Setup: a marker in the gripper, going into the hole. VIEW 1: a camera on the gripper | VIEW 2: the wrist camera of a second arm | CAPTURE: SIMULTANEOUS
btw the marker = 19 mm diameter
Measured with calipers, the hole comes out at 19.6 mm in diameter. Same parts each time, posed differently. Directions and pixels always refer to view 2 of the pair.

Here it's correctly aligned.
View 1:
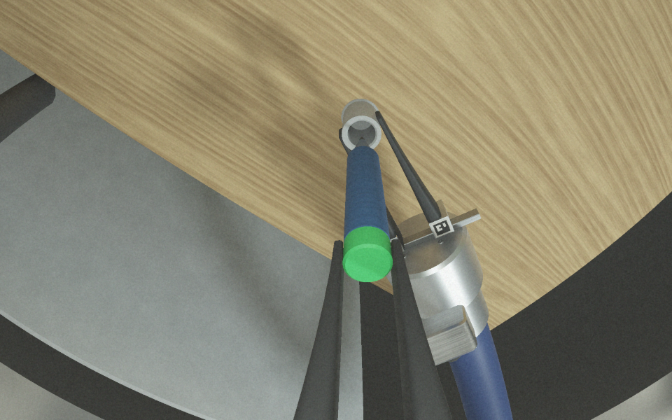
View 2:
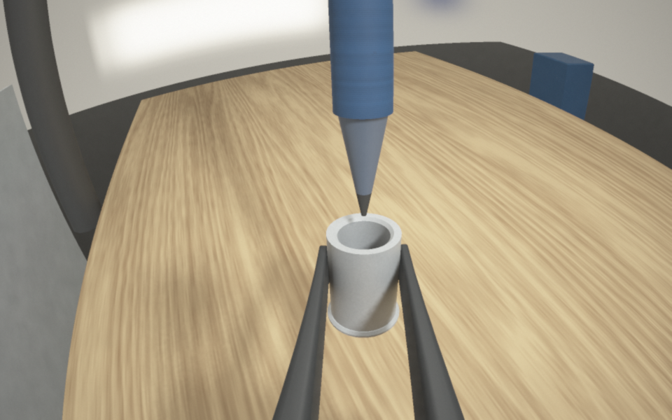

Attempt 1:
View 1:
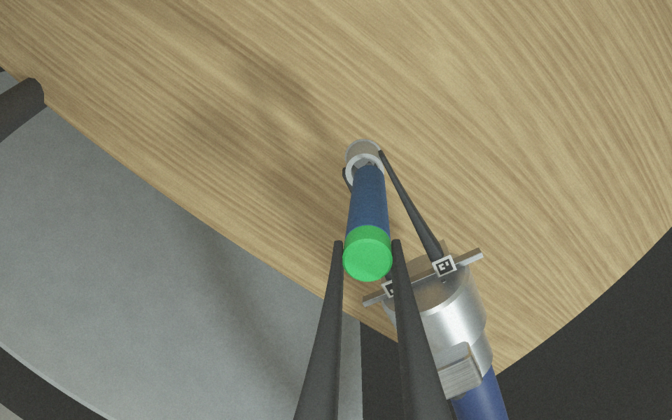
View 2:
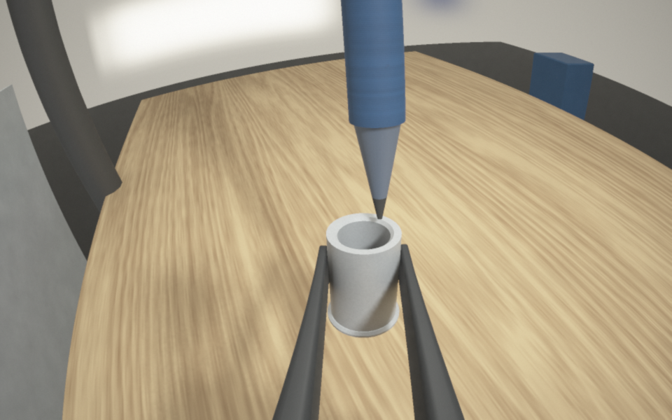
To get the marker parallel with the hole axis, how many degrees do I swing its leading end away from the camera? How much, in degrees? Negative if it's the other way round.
+0.9

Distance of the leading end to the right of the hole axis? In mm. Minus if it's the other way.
+6

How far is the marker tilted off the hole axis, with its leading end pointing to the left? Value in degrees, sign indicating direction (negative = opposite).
-1.9

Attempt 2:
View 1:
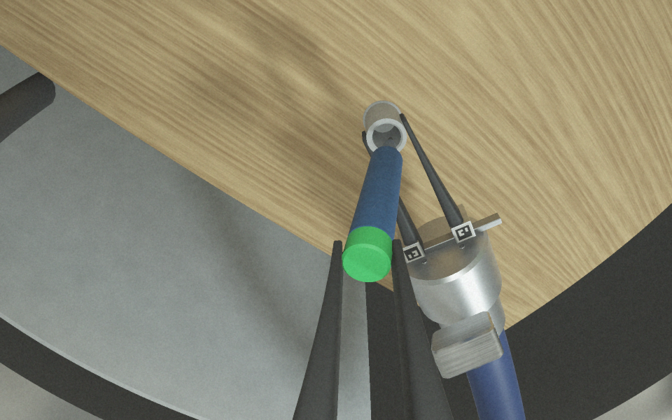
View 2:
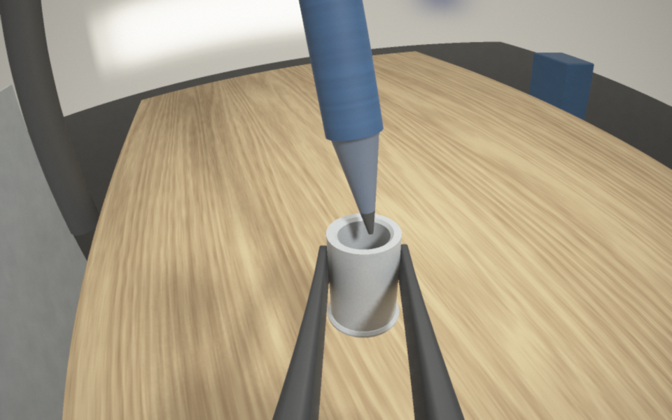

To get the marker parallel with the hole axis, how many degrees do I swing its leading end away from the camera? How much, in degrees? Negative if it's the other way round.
+3.5

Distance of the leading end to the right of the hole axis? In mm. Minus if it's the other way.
+3

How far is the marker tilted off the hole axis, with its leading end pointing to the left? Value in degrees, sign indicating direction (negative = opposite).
-8.3

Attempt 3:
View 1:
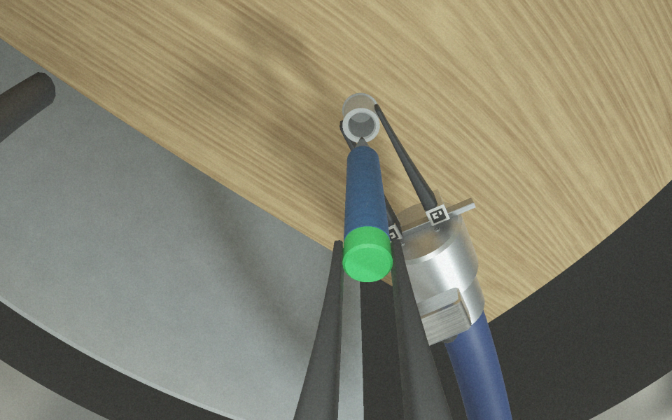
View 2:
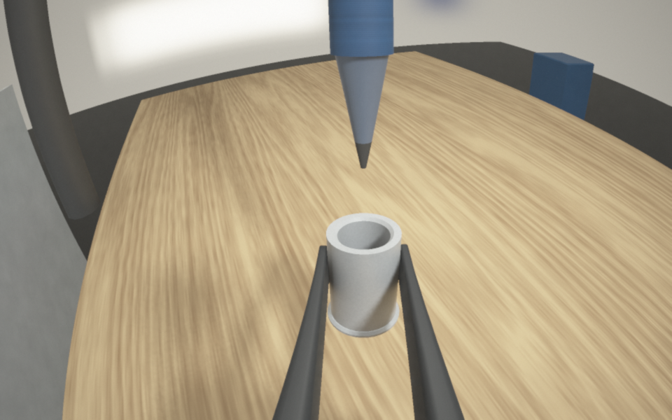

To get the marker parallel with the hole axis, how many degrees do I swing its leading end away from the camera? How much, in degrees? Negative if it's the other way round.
-0.1

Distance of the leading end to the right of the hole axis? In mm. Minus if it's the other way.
0

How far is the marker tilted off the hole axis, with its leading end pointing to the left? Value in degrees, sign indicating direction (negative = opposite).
+0.1
